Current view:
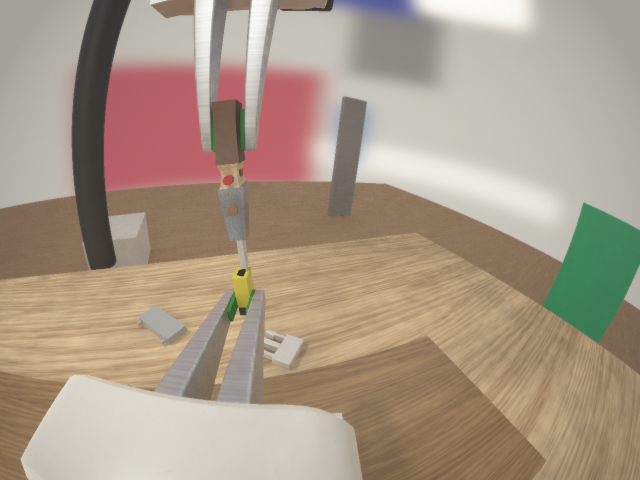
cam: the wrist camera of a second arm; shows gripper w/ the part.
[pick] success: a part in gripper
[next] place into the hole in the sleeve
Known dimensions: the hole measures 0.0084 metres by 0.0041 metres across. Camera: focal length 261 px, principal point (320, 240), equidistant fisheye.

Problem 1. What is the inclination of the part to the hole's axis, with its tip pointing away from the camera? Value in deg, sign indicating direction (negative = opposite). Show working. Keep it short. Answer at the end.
If it were straight, the part would be seen about 63° from end-on
It's seen about 63° from end-on
Its tail end leans 63 - 63 = 0°
Final answer: 0
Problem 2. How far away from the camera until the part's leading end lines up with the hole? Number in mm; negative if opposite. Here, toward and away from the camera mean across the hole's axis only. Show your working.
Tip at (244, 266), hole at (241, 272)
Gap along the axis ≈ 1.2 mm
Pushed straight in, it lands at (245, 268)
Its miss has a component of 3.7 px away from the camera
Scale that way ≈ 0.89 px/mm
Offset = 3.7 / 0.89 = 4.2 mm
Final answer: -4.2
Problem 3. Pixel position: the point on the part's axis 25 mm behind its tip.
(238, 221)
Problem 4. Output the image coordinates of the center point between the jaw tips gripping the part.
(229, 151)
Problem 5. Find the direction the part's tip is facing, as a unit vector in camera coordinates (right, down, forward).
[0.02, 0.92, 0.39]
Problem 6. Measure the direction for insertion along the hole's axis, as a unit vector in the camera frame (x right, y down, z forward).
[0.02, 0.92, 0.39]
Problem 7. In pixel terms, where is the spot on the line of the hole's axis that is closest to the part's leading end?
(241, 270)
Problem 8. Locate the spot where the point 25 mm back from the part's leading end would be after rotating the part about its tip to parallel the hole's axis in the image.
(238, 221)
